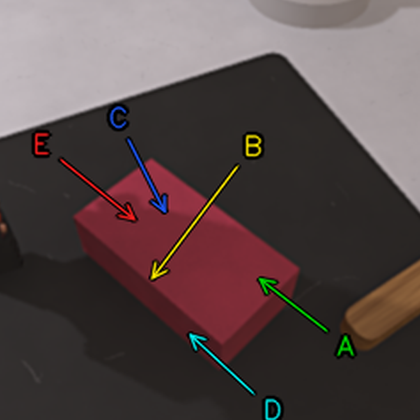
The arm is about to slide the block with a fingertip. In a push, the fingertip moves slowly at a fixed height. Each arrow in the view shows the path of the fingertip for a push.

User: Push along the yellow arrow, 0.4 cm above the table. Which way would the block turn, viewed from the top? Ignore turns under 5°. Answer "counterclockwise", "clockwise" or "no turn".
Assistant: counterclockwise
